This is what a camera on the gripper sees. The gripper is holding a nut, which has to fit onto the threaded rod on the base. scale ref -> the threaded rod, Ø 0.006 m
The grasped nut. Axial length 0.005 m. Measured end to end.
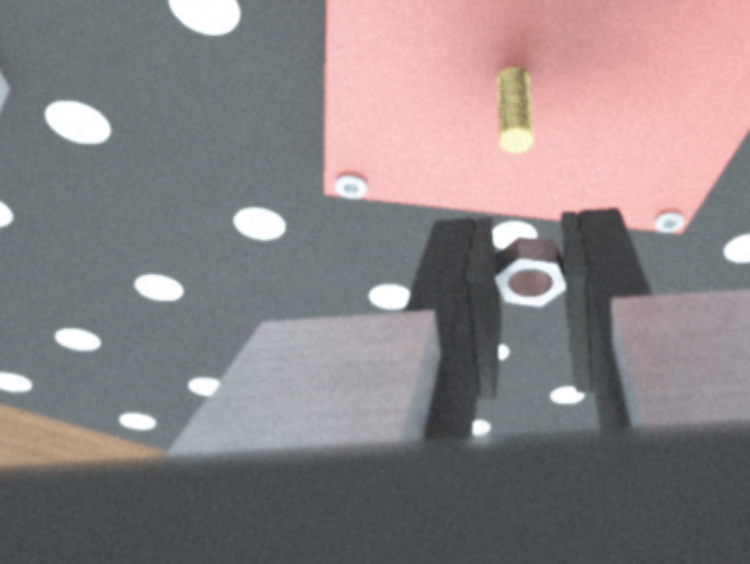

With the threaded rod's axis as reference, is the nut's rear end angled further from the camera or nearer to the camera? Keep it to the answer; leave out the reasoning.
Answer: Nearer
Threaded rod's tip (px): (516, 141)
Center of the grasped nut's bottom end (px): (529, 258)
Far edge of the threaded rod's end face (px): (516, 152)
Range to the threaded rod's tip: 13.3 cm
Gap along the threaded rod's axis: 0.0245 m
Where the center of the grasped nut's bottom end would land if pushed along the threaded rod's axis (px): (523, 140)
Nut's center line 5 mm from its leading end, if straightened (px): (531, 285)
